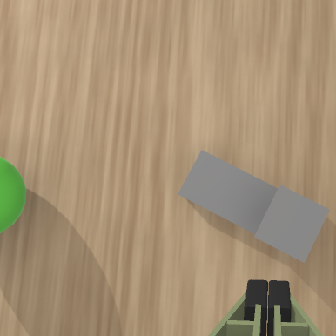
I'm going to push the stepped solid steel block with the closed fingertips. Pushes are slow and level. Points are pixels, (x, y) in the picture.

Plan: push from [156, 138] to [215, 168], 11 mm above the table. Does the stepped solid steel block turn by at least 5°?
No.
